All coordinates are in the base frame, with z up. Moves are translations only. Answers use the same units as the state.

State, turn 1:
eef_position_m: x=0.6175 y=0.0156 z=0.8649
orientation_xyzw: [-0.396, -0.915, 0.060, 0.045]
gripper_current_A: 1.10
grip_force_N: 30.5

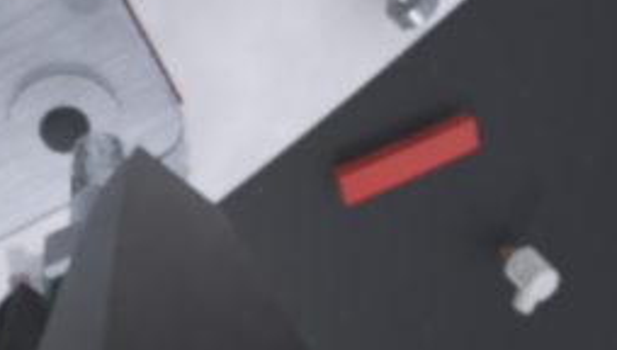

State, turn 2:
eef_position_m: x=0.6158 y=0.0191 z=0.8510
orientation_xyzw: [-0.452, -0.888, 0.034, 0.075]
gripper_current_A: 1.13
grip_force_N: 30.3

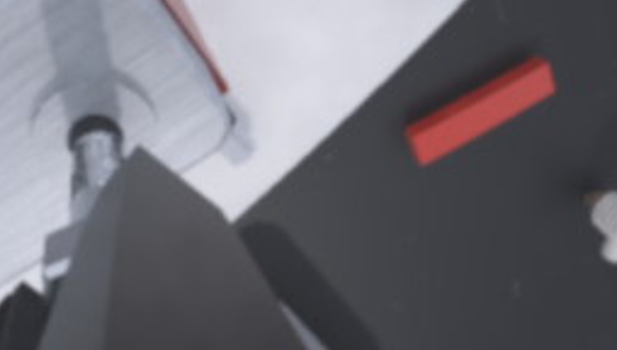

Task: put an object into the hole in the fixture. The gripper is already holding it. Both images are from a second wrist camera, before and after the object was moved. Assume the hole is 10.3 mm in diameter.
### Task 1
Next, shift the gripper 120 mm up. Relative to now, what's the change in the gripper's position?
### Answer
x=0.0000 y=0.0000 z=0.1200
